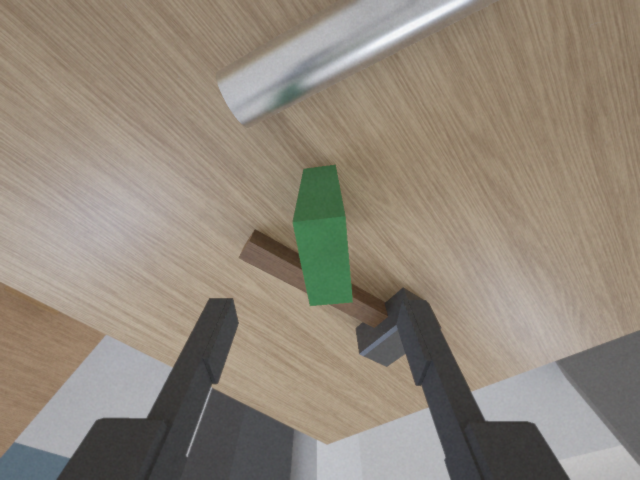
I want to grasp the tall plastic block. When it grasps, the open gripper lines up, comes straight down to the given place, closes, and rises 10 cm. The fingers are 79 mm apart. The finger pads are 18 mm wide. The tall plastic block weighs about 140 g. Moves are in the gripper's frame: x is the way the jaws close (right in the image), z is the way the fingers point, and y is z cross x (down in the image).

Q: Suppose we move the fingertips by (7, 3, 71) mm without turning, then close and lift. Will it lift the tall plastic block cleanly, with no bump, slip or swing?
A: Yes

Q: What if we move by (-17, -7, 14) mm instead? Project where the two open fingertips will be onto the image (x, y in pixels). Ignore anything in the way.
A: (208, 279) and (361, 281)

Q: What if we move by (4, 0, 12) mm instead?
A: (251, 293) and (401, 295)

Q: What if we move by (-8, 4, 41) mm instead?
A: (243, 265) and (368, 266)

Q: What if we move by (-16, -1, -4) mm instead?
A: (198, 314) and (366, 316)

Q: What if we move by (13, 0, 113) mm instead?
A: (288, 211) and (379, 212)

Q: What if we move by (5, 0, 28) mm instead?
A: (258, 273) and (393, 275)

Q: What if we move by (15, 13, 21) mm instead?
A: (276, 298) and (411, 299)

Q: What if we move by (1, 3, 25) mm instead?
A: (250, 281) and (387, 283)
